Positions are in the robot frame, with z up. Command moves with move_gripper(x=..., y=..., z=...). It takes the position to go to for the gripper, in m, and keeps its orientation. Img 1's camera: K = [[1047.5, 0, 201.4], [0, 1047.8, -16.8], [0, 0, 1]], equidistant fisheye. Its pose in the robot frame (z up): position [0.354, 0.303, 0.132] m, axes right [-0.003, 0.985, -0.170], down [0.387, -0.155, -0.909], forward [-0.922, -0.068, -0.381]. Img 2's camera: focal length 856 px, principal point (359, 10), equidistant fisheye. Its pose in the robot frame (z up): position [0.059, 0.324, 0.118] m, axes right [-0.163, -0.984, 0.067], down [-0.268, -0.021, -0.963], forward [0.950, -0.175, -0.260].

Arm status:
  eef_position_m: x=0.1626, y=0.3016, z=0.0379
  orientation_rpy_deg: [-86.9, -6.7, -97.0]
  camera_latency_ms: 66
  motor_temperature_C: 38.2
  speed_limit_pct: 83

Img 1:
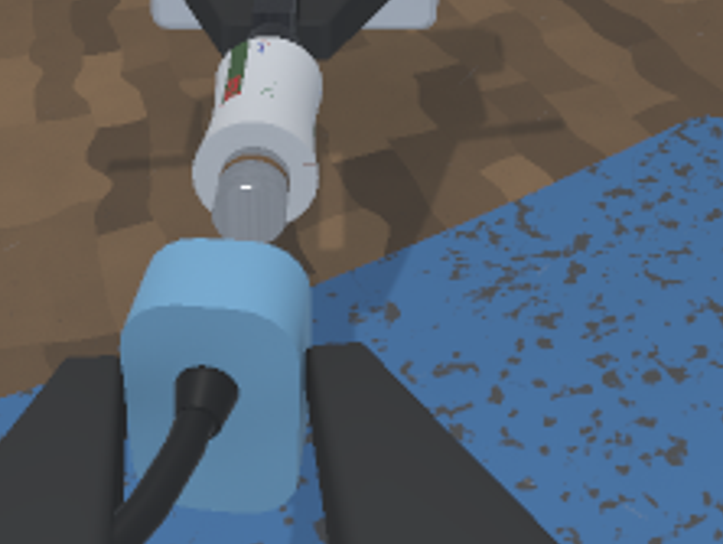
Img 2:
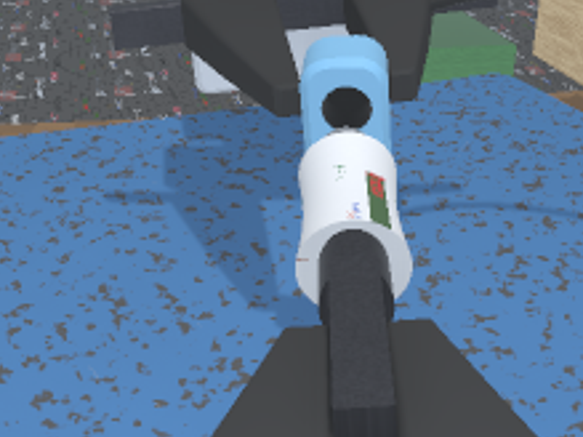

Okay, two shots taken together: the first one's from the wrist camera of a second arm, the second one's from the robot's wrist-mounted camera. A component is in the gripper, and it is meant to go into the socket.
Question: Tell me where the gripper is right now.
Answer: x=0.1626, y=0.3016, z=0.0379
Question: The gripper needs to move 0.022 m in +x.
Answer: move_gripper(x=0.1846, y=0.3016, z=0.0379)
